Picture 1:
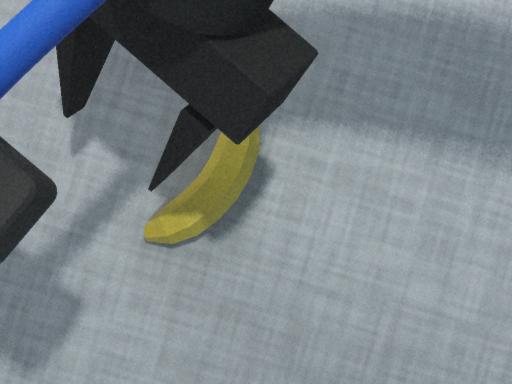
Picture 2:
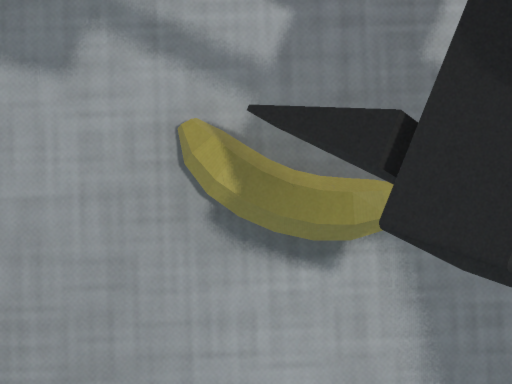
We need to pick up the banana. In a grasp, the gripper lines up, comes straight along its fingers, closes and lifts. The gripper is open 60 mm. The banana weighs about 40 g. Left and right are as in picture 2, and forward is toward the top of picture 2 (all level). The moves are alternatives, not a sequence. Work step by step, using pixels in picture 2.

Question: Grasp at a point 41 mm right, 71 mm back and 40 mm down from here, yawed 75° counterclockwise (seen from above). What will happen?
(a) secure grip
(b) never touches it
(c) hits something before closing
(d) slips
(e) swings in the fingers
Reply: Open fingertips: (326, 187) and (436, 271)
Their height above the table: 8 mm
Way in: a finger hits the banana at (329, 184).
Answer: c

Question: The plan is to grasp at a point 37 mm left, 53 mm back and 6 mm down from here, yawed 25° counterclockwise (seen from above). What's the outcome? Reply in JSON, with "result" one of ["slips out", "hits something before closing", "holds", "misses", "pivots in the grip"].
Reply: Open fingertips: (191, 102) and (196, 259)
Their height above the table: 42 mm
Way in: clear.
Between the pads: nothing. They close 21 mm to the side of it.
Answer: {"result": "misses"}

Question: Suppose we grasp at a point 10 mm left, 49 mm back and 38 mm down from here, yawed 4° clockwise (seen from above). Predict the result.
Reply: Open fingertips: (232, 240) and (294, 117)
Their height above the table: 11 mm
Way in: clear.
The fingers overlap it by 24 mm from their tips.
Width at the pads: 28 mm
Once gripped, the pads press on it about 5° from head-on.
Weight: about 40 g
Center of mass: (287, 190)
The pads can hold that.
Answer: It's held firmly, and lifts cleanly.

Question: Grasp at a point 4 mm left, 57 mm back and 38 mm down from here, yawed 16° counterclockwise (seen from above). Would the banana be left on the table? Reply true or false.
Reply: Open fingertips: (269, 266) and (285, 128)
Their height above the table: 10 mm
Way in: clear.
The fingers overlap it by 24 mm from their tips.
Width at the pads: 30 mm
Once gripped, the pads press on it about 15° from head-on.
Weight: about 40 g
Center of mass: (287, 190)
The pads can hold that.
Answer: false

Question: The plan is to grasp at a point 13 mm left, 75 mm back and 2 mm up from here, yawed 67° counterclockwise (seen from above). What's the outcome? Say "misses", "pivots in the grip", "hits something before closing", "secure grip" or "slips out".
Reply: Open fingertips: (198, 182) and (314, 300)
Their height above the table: 51 mm
Way in: clear.
Between the pads: nothing. They close 34 mm to the side of it.
Answer: misses
